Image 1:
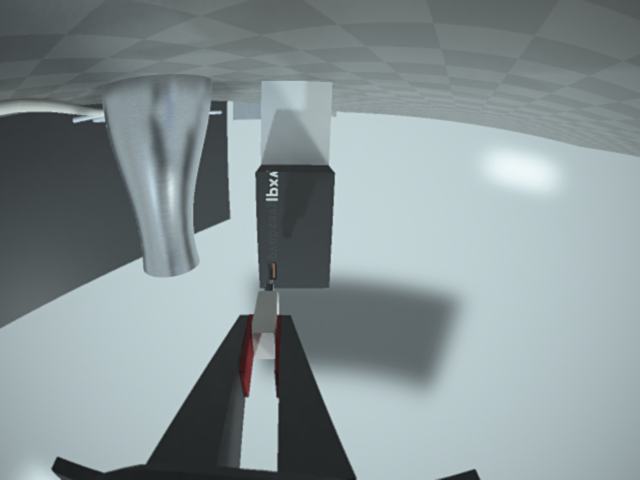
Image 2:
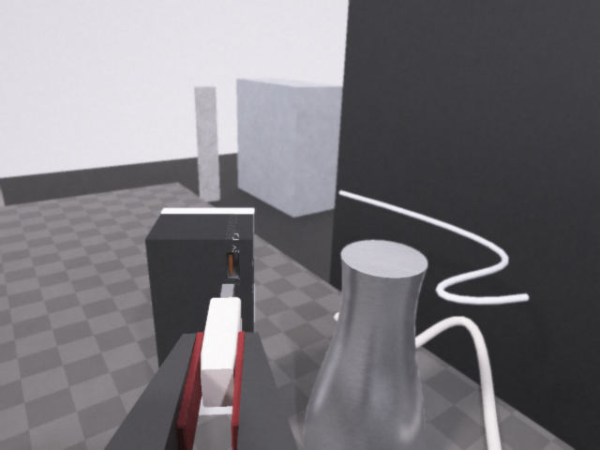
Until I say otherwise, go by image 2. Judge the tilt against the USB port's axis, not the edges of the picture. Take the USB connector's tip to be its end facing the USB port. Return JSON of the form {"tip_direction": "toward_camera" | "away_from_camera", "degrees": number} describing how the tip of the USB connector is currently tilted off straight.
{"tip_direction": "toward_camera", "degrees": 2}

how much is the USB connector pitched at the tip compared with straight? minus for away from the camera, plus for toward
+2°

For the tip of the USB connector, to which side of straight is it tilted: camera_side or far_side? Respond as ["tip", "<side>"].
["tip", "camera_side"]
